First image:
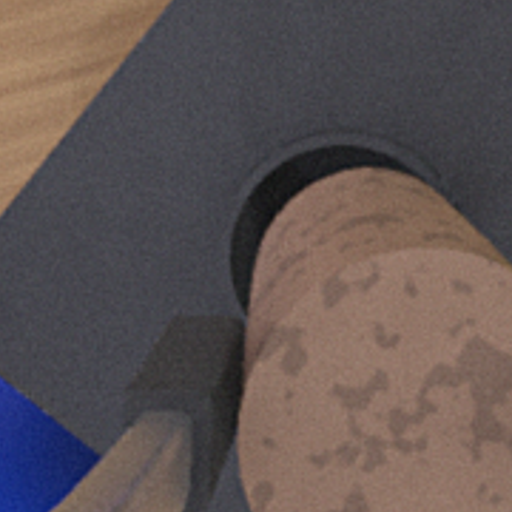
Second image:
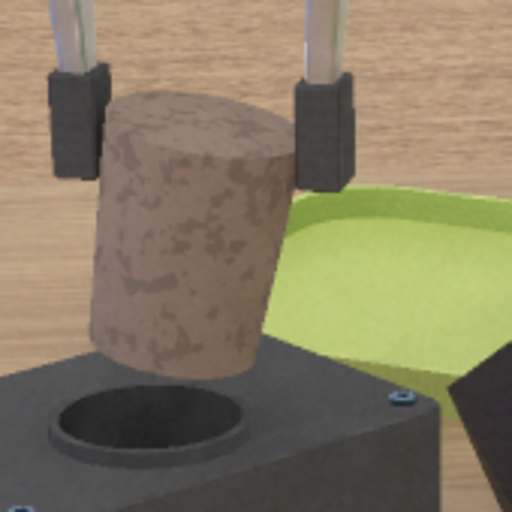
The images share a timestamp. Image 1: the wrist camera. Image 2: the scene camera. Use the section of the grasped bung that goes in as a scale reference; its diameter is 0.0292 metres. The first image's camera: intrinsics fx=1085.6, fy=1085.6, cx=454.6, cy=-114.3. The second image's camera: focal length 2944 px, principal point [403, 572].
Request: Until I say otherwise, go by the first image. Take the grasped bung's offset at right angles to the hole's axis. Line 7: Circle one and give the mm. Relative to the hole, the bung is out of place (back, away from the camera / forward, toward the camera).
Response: Forward, toward the camera, 2.1 mm
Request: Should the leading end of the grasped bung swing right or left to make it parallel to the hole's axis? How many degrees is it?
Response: 10 degrees right
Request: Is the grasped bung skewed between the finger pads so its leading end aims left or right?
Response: left
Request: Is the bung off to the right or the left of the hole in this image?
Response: The right
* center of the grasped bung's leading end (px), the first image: [364, 278]
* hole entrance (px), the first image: [341, 257]
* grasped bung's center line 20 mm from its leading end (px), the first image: [388, 345]
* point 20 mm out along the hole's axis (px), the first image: [326, 315]
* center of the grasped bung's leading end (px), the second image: [172, 345]
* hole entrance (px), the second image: [150, 416]
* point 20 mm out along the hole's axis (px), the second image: [145, 297]
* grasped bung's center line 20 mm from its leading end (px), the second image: [190, 227]
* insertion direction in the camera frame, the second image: [0.01, 0.92, 0.40]
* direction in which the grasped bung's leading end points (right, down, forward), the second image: [-0.17, 0.89, 0.43]
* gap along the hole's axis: 11.8 mm
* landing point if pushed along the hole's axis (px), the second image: [175, 414]
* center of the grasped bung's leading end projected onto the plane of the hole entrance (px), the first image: [370, 247]
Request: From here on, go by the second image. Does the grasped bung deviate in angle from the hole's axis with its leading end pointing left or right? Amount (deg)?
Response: 10 degrees left
